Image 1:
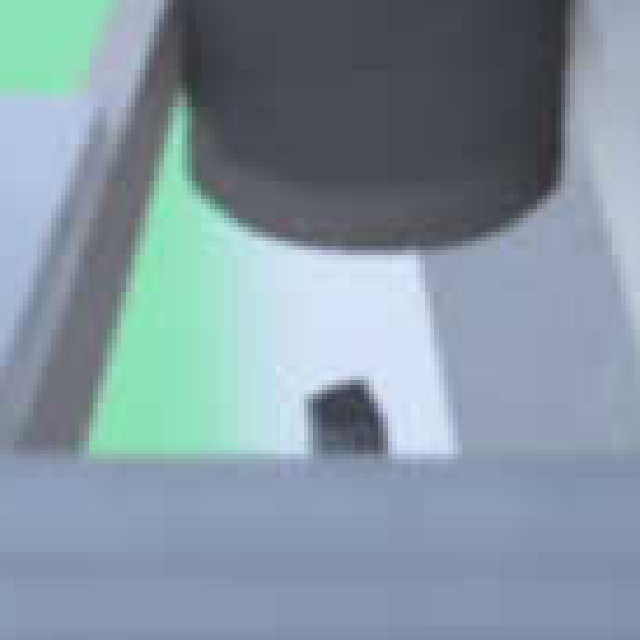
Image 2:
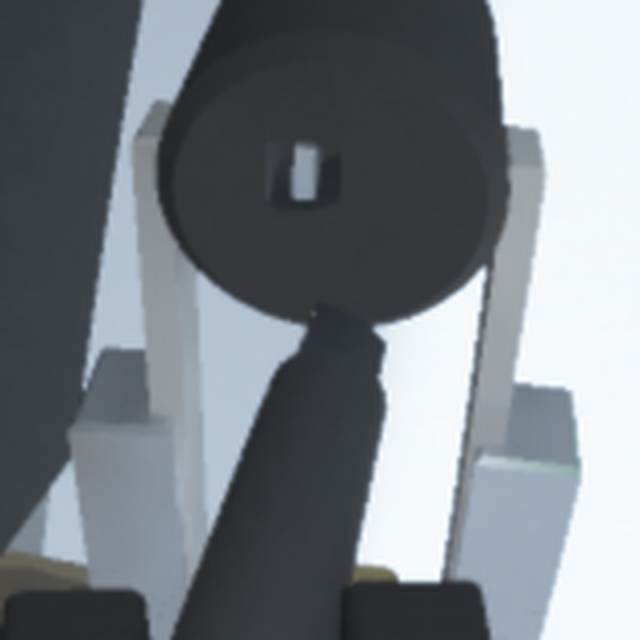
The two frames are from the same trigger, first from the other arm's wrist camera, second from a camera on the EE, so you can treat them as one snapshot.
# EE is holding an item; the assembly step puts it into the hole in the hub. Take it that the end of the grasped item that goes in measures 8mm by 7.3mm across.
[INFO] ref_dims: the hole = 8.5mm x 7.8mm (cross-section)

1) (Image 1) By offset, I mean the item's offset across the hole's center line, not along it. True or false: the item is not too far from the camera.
True
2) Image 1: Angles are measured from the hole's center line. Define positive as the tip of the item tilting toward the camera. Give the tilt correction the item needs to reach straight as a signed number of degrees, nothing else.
-11
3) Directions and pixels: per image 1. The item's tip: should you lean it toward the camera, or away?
away
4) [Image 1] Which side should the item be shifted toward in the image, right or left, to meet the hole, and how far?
Right, 6.0 mm
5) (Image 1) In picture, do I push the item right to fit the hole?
Yes
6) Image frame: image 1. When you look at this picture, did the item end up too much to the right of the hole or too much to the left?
left
